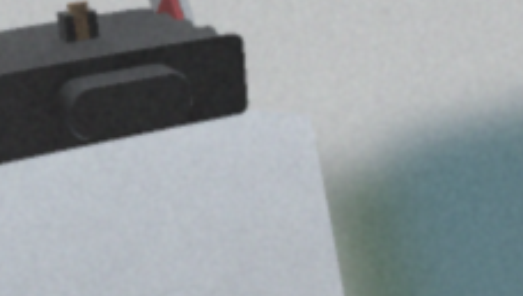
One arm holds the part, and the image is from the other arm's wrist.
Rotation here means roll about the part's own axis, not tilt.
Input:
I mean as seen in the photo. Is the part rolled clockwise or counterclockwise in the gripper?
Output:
Counterclockwise
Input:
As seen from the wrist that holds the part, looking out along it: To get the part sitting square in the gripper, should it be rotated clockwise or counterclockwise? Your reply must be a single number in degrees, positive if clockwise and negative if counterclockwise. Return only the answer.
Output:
-11.3
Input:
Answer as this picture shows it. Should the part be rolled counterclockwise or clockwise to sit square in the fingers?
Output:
Clockwise
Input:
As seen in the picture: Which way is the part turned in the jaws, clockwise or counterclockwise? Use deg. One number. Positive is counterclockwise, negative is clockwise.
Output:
11.3
